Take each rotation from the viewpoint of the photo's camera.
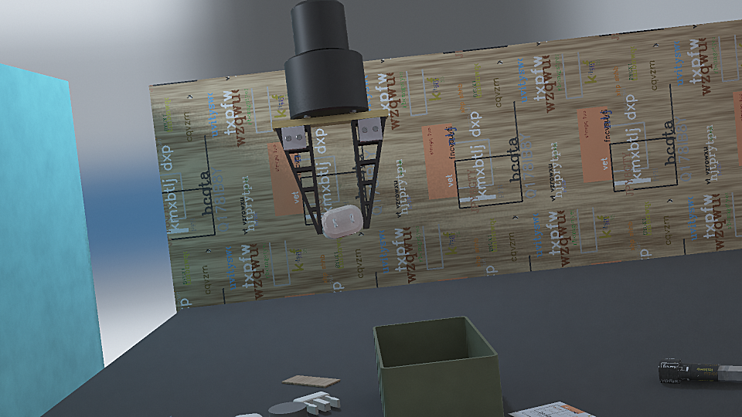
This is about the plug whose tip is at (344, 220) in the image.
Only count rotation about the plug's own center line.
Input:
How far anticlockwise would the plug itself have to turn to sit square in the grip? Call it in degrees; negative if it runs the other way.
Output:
-9

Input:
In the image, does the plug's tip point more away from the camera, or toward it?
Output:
toward
